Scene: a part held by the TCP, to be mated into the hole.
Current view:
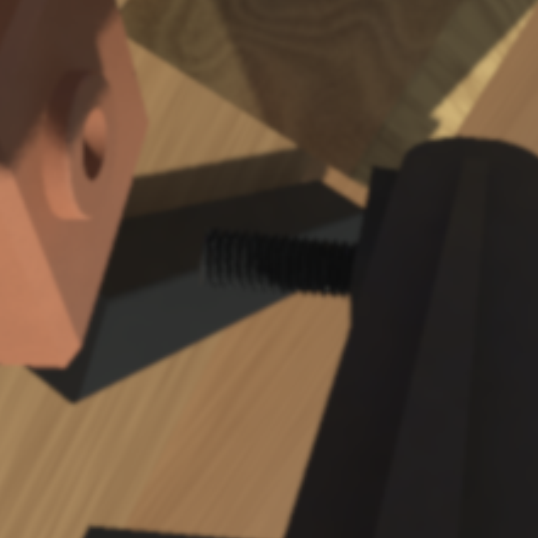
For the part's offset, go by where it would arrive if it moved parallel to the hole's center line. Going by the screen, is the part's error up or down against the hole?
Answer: The error is down on the screen.
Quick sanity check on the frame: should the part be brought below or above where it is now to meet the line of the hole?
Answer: Above
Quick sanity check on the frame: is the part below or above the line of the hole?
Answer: Below
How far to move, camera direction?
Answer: 13 mm toward the camera.
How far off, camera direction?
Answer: 13 mm too far from the camera.
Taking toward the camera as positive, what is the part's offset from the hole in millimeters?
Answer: -13 mm
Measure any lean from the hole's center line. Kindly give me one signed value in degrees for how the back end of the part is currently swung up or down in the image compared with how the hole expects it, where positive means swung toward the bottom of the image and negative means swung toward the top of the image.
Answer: +3°
